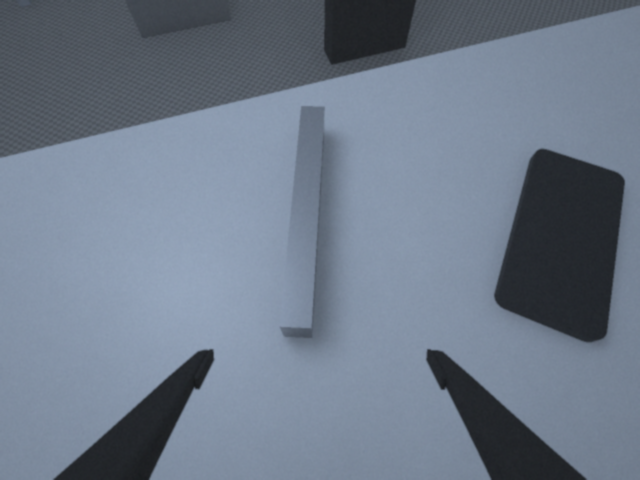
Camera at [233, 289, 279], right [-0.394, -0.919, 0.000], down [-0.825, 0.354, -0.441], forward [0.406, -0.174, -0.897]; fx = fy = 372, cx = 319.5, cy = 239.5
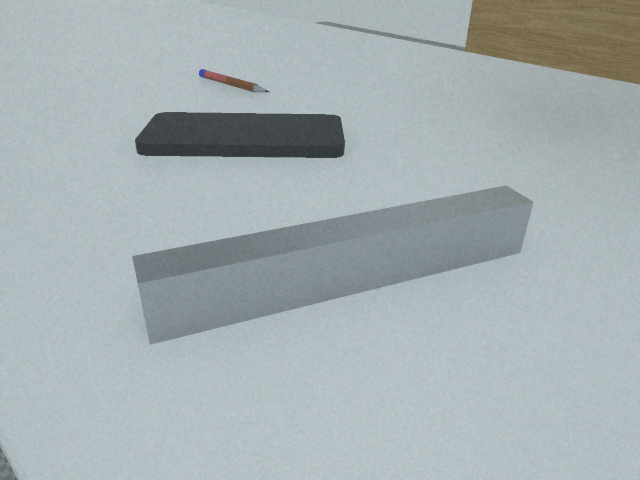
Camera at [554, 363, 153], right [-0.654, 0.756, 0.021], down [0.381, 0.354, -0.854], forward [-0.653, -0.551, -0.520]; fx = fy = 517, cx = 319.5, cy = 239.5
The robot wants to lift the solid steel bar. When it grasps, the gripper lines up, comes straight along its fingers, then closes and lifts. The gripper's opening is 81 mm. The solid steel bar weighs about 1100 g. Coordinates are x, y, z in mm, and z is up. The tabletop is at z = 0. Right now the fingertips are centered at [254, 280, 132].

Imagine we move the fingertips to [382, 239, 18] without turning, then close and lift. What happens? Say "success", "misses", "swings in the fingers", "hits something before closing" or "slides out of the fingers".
success

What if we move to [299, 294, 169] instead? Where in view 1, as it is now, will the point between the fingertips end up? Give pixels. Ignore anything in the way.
[229, 227]

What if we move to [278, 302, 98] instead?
[258, 337]

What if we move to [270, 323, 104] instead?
[218, 370]

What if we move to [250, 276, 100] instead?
[331, 370]
